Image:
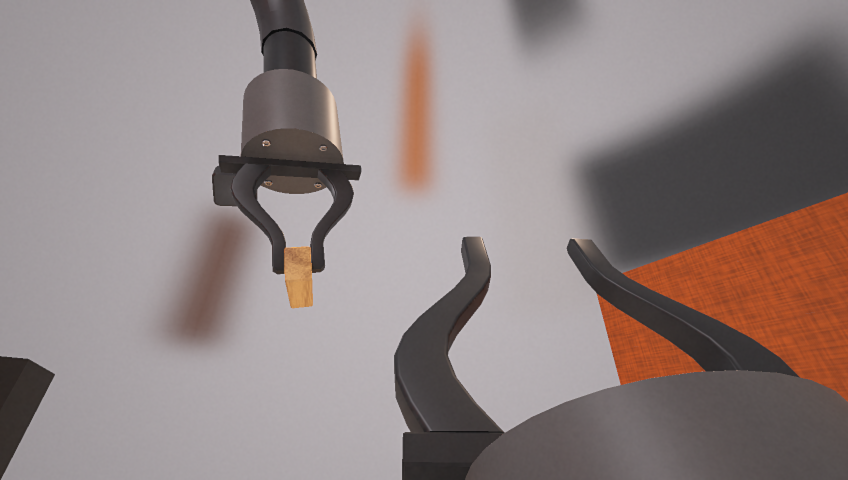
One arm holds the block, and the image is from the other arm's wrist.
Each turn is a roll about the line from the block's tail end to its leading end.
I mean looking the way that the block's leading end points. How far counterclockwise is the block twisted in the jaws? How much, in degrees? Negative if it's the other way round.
-5

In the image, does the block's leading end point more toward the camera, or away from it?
Toward
